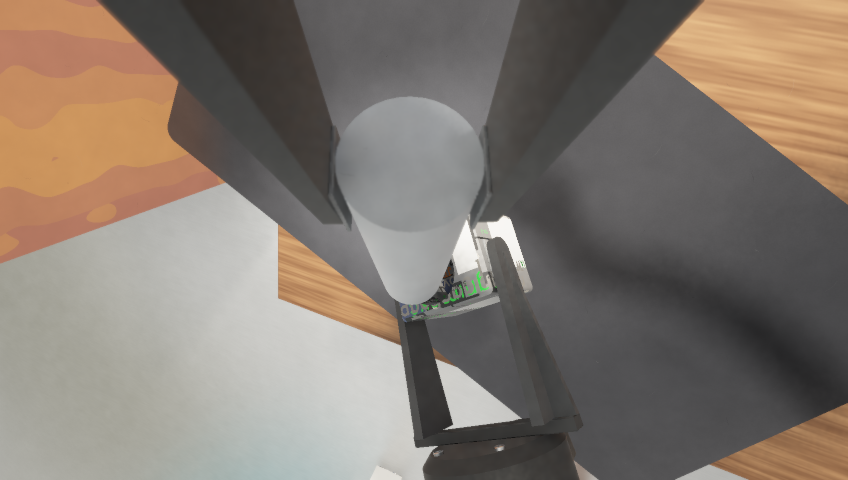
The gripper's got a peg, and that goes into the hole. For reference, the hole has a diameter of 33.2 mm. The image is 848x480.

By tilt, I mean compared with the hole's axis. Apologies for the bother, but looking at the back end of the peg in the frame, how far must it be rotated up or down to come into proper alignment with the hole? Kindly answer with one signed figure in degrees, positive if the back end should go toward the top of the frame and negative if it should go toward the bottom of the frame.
-10°
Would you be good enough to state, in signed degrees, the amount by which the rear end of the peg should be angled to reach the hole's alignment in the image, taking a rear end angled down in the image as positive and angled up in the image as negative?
+10°
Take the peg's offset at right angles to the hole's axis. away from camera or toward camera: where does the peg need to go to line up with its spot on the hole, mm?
toward camera, 3 mm
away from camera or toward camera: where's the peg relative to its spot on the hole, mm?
away from camera, 3 mm
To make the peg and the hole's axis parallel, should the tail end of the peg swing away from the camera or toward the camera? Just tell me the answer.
away
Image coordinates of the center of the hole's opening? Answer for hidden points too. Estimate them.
[428, 274]
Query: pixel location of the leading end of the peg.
[412, 275]
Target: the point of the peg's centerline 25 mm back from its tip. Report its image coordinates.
[411, 265]
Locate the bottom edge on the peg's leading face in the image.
[411, 304]
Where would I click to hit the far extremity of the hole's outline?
[405, 273]
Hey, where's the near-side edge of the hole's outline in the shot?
[454, 274]
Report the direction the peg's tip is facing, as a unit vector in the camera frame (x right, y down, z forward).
[-0.04, 0.28, 0.96]
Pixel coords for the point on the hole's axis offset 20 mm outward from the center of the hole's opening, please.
[404, 273]
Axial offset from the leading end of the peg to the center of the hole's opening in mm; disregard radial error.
10 mm
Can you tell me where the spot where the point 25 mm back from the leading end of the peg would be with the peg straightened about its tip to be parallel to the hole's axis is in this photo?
[378, 274]
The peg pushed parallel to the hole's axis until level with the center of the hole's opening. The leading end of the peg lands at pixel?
[423, 275]
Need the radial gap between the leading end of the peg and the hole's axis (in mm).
3
